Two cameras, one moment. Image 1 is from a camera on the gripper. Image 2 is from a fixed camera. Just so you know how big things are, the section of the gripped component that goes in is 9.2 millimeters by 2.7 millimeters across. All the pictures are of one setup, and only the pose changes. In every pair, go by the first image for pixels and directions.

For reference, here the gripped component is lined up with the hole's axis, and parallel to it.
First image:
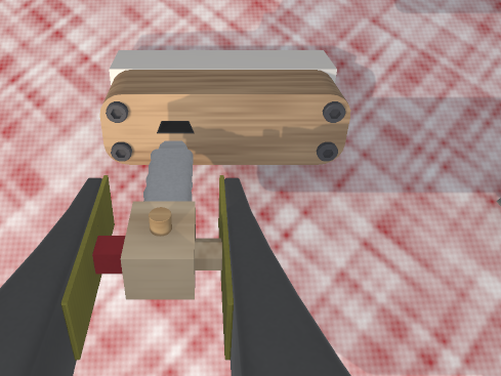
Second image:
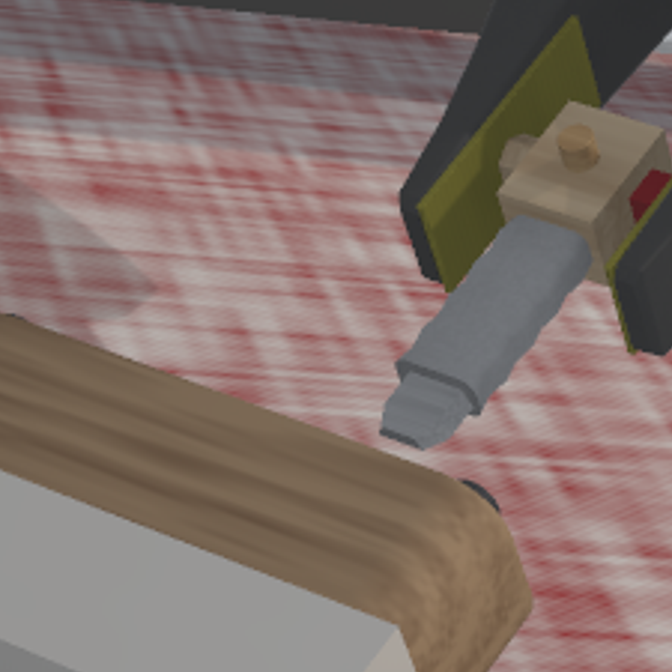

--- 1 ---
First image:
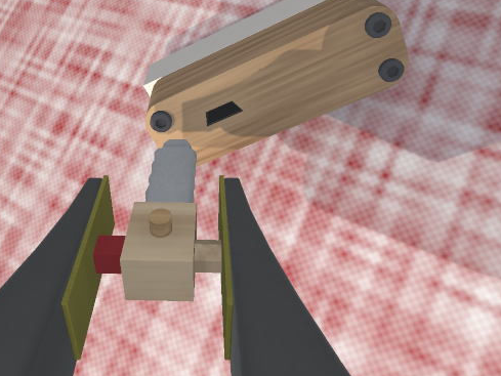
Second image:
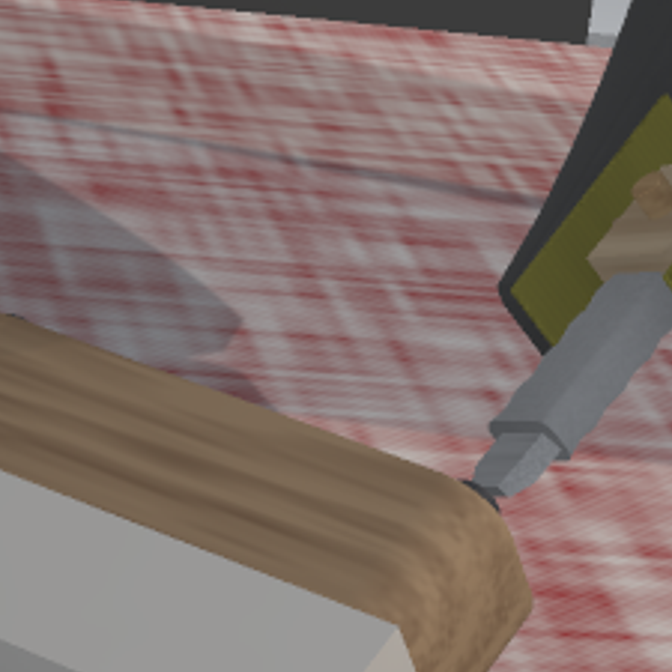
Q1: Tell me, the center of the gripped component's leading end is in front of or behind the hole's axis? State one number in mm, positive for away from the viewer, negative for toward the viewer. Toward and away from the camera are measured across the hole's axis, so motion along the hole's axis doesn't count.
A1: 6

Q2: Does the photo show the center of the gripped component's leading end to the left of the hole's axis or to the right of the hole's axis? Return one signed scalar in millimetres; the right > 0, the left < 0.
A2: -13

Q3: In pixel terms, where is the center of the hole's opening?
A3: (221, 112)

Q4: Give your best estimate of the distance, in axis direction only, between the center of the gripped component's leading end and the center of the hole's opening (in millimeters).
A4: 6 mm

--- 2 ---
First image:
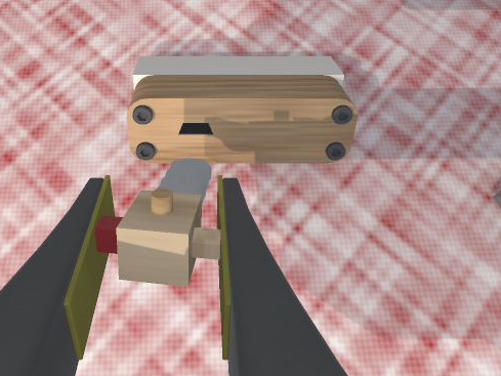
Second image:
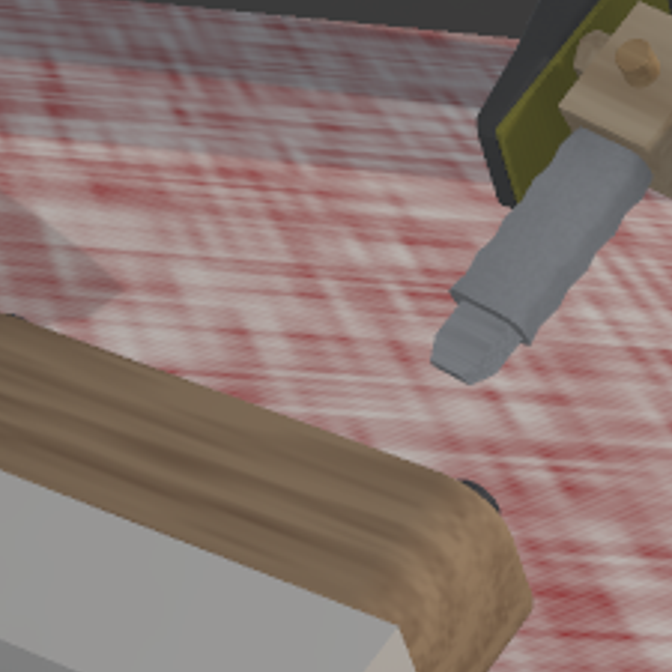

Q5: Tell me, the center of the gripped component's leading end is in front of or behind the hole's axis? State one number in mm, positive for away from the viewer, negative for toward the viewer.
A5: 0

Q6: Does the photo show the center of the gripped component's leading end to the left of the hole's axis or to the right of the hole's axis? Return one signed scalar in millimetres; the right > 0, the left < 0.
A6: 0

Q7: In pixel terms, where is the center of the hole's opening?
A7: (195, 128)

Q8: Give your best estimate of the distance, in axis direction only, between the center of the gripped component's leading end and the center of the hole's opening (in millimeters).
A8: 20 mm

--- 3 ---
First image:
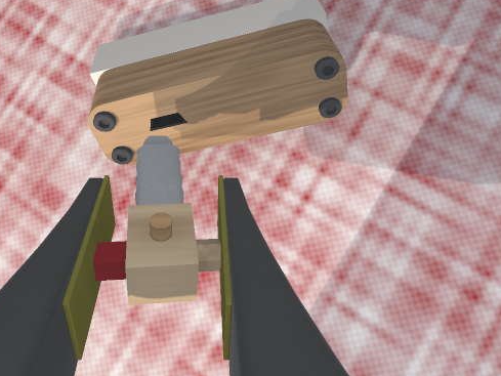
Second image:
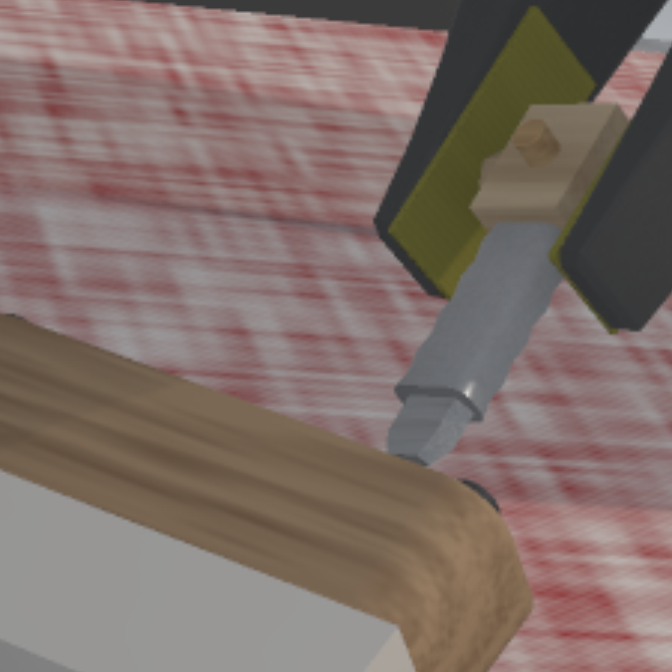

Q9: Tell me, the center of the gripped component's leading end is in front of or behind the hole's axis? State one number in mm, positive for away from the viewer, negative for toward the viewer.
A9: 1

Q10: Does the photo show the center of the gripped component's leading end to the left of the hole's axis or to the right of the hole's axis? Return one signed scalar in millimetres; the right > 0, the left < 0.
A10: -2

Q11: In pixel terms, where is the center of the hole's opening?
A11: (166, 121)

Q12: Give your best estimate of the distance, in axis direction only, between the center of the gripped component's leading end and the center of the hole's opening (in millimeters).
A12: 7 mm

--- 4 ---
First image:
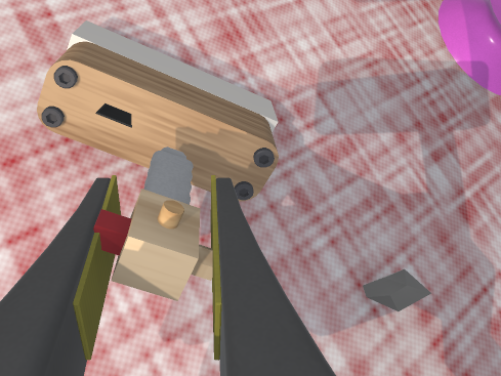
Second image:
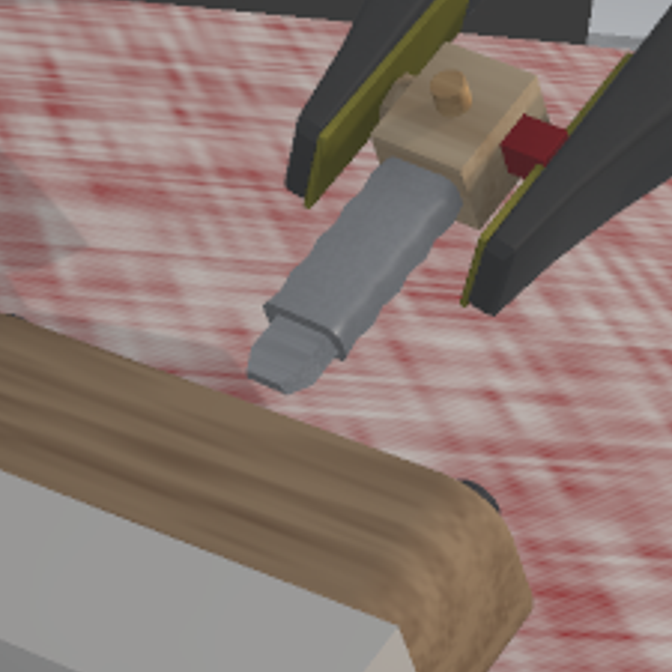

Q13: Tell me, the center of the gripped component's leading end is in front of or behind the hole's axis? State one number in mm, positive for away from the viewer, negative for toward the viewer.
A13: 2

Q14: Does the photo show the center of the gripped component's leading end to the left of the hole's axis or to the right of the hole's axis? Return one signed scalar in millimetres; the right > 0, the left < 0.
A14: 19

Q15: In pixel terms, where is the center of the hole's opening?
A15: (116, 114)

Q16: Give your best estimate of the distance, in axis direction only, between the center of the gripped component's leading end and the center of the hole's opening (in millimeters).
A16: 10 mm
